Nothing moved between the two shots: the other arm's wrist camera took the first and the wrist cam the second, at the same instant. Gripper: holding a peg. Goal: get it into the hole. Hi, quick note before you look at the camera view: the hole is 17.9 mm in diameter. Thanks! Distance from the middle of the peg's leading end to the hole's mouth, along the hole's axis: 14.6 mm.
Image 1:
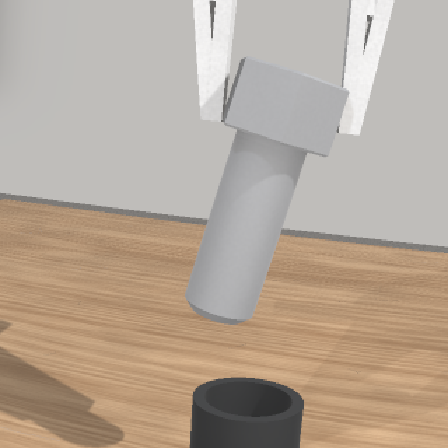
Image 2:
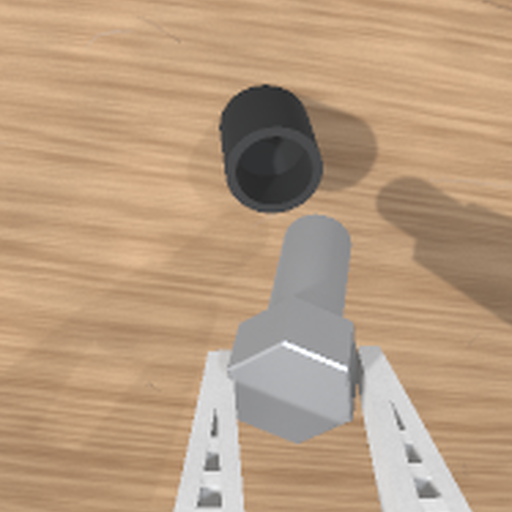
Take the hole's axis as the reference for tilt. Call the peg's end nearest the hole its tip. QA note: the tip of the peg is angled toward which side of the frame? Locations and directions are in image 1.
Left

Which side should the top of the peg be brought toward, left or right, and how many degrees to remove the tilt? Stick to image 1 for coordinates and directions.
Left, 13.3°

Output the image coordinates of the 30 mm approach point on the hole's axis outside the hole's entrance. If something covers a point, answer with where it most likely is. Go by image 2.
x=289, y=241

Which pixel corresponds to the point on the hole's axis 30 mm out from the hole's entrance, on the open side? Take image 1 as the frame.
x=260, y=255

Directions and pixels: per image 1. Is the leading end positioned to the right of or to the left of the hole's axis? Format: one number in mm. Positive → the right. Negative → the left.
-8

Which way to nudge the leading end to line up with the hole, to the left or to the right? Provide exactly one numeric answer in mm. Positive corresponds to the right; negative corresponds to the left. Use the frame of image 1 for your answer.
8

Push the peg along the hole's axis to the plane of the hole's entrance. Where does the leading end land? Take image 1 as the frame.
x=211, y=377

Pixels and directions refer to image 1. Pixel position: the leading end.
x=216, y=313

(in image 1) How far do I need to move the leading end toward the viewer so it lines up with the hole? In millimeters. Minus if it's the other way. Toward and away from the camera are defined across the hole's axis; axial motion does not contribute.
10

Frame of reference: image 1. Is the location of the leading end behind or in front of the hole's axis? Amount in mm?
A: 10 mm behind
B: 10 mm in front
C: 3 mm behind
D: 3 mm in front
A

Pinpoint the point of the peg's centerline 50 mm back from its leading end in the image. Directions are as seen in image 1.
x=290, y=84

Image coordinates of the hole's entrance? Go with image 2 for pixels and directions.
x=274, y=171

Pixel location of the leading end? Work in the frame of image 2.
x=318, y=238

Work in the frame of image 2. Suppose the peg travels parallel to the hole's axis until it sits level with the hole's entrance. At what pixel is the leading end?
x=309, y=205

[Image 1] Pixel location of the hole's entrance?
x=248, y=398
